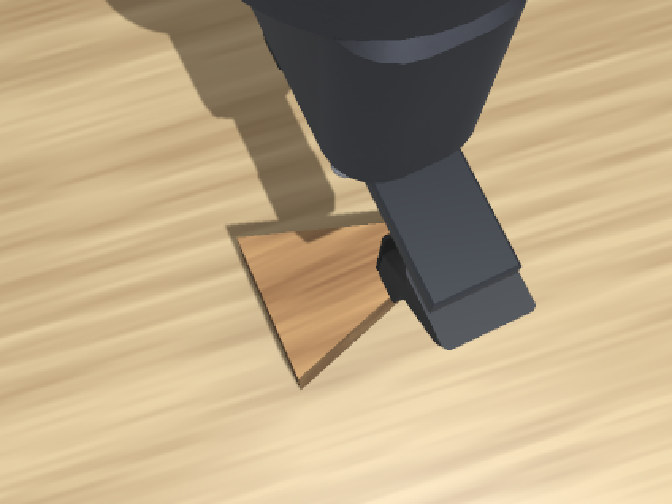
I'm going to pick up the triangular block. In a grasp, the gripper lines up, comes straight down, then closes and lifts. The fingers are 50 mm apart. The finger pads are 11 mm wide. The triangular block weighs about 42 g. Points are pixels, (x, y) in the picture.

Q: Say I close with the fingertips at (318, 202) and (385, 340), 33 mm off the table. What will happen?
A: It's held firmly, and lifts cleanly.
